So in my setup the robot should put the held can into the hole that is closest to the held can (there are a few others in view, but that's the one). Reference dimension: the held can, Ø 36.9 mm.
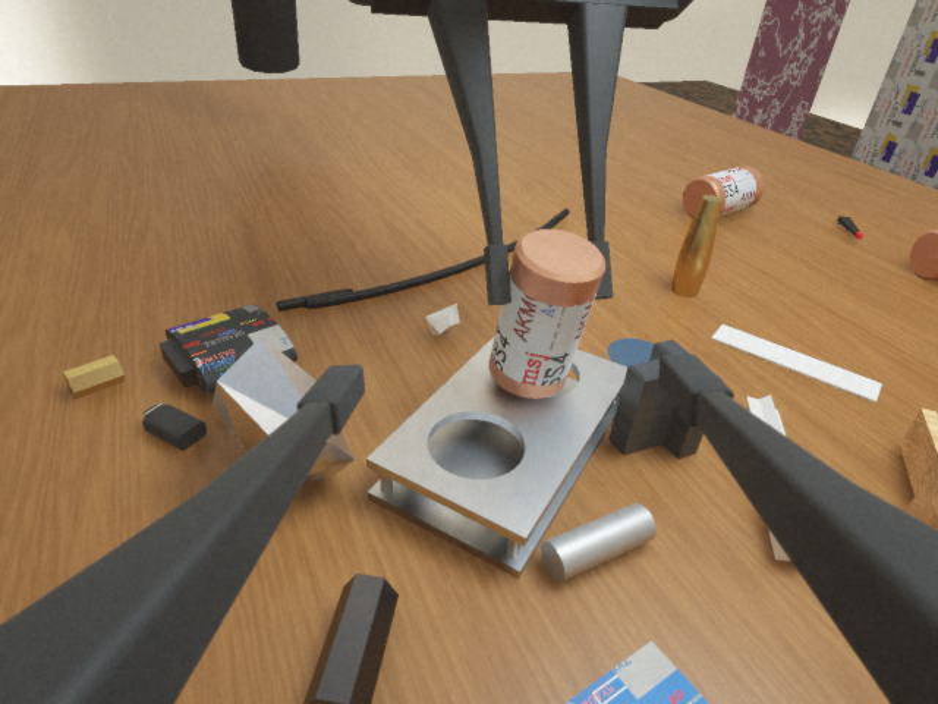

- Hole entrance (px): [538, 371]
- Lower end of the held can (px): [526, 373]
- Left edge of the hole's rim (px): [496, 364]
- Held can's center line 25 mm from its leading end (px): [538, 332]
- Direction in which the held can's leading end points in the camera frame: [-0.14, 0.74, 0.66]
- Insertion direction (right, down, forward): [-0.06, 0.82, 0.57]
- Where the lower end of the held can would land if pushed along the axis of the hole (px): [525, 377]
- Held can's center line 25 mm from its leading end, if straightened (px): [532, 328]

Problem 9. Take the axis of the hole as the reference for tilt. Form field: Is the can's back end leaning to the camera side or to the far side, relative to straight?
The back end leans 6° to the camera side.

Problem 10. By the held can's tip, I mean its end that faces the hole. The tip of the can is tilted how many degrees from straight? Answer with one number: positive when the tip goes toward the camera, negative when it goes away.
-6°

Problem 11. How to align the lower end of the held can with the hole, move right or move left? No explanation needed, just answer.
Right

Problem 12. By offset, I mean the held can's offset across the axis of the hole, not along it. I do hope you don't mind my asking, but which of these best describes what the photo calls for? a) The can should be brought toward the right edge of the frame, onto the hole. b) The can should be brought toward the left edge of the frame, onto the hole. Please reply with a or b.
a

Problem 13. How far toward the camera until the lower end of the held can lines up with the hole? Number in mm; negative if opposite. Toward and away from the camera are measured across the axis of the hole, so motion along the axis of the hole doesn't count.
-7

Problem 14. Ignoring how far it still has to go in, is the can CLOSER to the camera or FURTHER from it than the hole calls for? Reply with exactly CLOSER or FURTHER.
CLOSER
